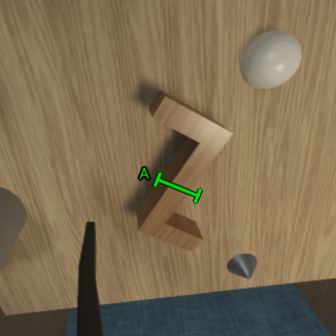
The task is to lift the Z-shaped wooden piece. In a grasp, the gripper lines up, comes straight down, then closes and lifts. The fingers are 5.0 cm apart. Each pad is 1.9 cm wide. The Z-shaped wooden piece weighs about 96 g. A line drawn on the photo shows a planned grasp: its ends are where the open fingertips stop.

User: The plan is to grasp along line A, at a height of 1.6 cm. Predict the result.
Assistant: It's held firmly, and lifts cleanly.
